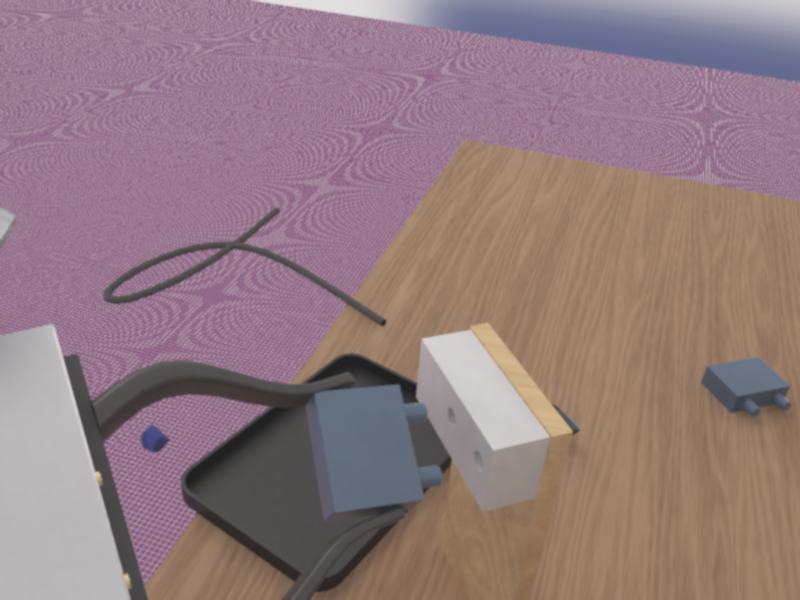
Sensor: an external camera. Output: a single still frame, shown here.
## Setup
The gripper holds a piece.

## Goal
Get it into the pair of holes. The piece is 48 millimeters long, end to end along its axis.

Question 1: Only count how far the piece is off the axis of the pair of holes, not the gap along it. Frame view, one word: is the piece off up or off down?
up
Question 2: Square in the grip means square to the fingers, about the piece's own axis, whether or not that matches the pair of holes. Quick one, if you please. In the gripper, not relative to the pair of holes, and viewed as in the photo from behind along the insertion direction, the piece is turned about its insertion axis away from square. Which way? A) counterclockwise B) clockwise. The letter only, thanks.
A
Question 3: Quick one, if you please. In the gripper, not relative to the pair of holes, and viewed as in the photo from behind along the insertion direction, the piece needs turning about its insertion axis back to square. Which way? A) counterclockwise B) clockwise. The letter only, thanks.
B
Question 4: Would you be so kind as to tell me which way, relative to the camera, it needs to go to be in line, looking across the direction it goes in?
Away from the camera
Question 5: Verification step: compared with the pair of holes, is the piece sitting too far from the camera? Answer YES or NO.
NO
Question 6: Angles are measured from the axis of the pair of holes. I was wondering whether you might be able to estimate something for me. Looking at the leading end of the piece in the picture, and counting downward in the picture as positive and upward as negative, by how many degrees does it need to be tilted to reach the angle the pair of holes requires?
-5°
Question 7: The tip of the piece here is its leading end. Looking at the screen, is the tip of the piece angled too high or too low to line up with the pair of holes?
Too low
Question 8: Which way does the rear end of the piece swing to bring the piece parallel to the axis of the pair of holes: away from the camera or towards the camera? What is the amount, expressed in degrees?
away, 4°
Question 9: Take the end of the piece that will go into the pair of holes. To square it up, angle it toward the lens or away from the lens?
Toward the lens
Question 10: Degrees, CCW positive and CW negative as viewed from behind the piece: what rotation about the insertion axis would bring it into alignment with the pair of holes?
30°
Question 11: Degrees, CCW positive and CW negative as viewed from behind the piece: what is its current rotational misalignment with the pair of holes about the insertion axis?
-30°
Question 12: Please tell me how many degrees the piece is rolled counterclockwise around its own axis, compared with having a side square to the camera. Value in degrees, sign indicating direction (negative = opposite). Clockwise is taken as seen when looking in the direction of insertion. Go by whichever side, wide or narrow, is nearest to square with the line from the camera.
15
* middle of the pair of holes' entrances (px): (464, 438)
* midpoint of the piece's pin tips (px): (431, 443)
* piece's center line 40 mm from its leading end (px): (338, 454)
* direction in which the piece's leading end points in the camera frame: [0.93, -0.04, 0.37]
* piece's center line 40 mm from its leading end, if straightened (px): (338, 464)
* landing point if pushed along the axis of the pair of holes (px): (466, 435)
